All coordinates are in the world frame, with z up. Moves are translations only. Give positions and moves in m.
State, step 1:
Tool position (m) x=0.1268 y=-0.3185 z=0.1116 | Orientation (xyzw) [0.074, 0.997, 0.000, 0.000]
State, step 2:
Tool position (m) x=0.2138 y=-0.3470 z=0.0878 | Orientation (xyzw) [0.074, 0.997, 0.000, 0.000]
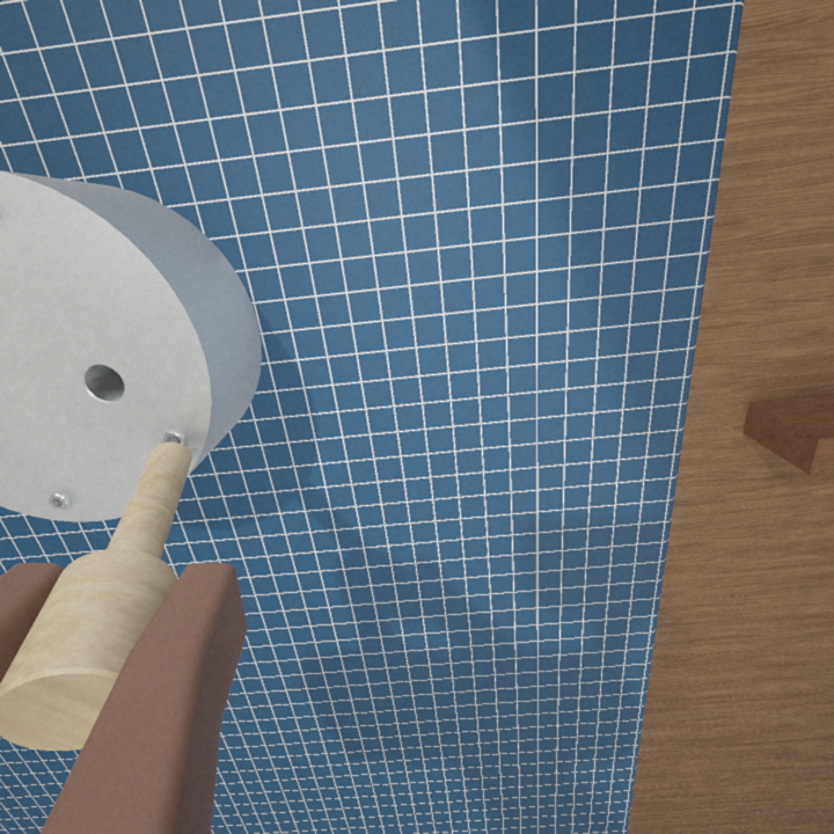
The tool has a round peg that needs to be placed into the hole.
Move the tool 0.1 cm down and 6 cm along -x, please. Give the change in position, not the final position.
x=-0.0600 y=0.0000 z=-0.0010
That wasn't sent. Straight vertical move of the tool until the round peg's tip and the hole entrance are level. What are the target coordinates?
x=0.2138 y=-0.3470 z=0.0824
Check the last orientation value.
[0.074, 0.997, 0.000, 0.000]
